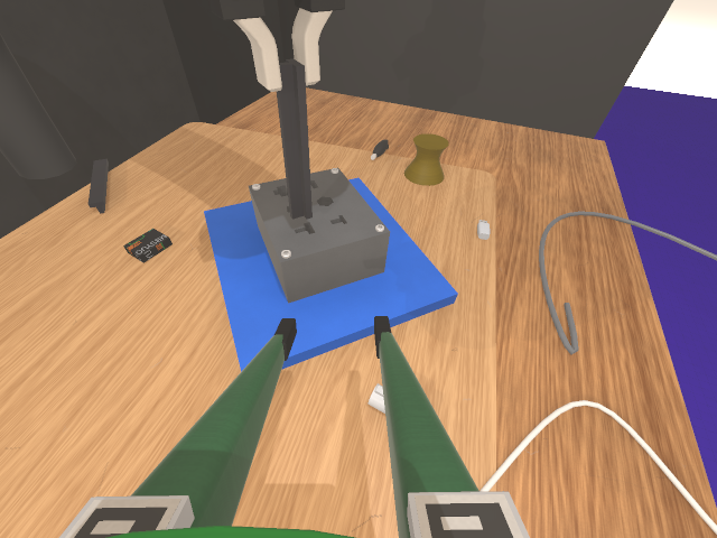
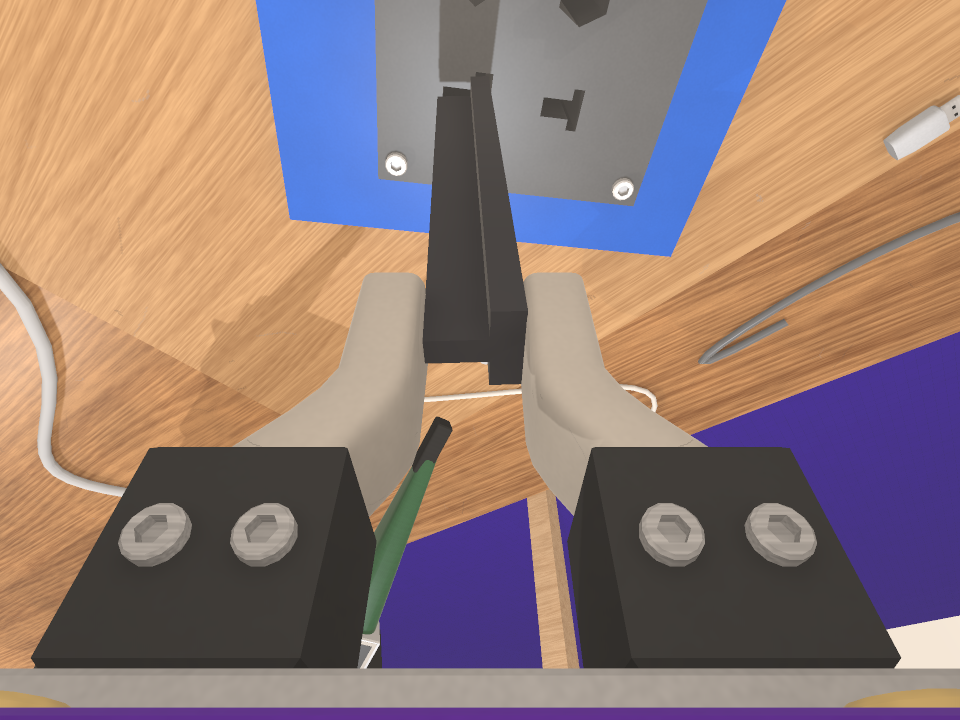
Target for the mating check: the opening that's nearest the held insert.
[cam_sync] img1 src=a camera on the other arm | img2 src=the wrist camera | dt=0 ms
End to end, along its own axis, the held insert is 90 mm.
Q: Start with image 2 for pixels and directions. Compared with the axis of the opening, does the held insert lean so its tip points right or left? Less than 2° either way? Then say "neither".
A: neither

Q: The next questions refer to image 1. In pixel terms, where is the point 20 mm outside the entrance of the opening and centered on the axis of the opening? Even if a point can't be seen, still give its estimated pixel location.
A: [301, 206]

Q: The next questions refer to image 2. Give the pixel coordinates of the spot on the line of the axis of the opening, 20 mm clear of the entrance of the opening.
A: [466, 124]

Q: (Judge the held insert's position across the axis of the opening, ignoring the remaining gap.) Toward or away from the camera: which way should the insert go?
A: Away from the camera

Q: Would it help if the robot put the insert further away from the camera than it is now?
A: Yes

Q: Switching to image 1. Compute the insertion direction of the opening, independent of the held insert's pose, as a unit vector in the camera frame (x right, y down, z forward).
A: [-0.03, 0.68, 0.73]

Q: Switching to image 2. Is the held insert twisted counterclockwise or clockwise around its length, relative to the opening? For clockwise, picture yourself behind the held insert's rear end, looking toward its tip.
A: counterclockwise

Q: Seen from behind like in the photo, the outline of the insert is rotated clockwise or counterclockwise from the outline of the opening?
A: counterclockwise

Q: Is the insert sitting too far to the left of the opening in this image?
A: Yes

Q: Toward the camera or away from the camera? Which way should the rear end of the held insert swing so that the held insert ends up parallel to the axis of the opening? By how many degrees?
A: 0°

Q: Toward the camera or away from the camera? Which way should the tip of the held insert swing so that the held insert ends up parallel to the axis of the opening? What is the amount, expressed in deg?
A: 0°

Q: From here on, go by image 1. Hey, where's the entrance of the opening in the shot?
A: [303, 229]

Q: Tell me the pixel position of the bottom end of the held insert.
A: [300, 215]

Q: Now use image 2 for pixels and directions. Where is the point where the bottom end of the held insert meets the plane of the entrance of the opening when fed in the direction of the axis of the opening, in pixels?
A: [463, 89]

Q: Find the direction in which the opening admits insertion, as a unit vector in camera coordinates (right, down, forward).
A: [-0.02, -0.70, 0.71]

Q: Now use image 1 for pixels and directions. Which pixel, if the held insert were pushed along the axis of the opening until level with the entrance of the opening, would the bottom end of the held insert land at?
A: [301, 228]

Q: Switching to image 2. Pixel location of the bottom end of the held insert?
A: [463, 104]

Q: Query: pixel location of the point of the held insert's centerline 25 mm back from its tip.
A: [464, 143]

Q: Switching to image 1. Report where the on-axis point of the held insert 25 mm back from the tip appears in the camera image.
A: [297, 182]

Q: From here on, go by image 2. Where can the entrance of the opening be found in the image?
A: [466, 97]

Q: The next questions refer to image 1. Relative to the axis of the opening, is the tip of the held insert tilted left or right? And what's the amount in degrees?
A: 1° left
